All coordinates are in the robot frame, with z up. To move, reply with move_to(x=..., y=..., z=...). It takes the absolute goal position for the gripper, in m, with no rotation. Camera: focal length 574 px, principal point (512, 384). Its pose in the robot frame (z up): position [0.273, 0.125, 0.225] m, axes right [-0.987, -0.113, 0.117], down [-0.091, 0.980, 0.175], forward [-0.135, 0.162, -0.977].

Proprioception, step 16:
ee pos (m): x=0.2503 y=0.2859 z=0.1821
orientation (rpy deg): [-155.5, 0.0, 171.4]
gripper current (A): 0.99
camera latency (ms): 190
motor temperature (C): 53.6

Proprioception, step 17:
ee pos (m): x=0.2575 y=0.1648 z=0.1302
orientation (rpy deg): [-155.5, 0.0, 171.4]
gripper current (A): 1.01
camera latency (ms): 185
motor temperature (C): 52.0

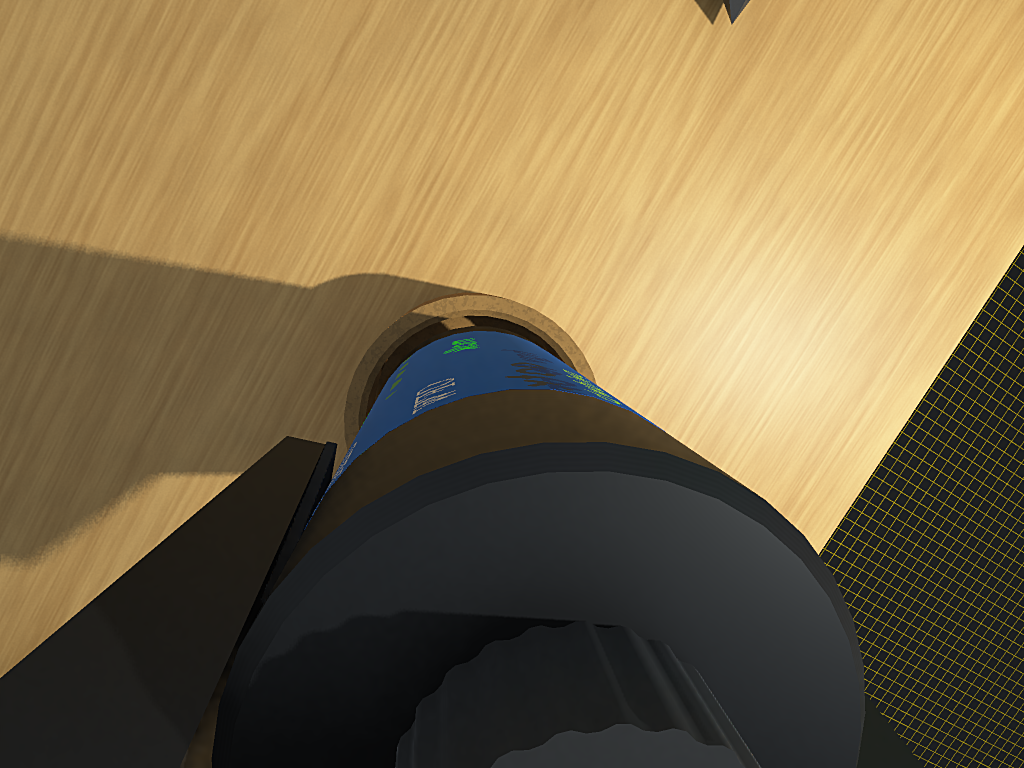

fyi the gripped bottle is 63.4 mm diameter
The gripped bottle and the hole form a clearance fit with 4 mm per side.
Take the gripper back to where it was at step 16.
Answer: move_to(x=0.2503, y=0.2859, z=0.1821)

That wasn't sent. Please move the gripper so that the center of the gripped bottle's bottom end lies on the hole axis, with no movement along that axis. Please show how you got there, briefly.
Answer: Now at x=0.2575 y=0.1648 z=0.1302
Move by x=0.0002 y=0.0013 z=0.0000
x: 0.2575 + 0.0002 = 0.2577
y: 0.1648 + 0.0013 = 0.1661
z: 0.1302 + 0.0000 = 0.1302
=> move_to(x=0.2577, y=0.1661, z=0.1302)

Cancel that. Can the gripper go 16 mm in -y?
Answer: move_to(x=0.2575, y=0.1488, z=0.1302)
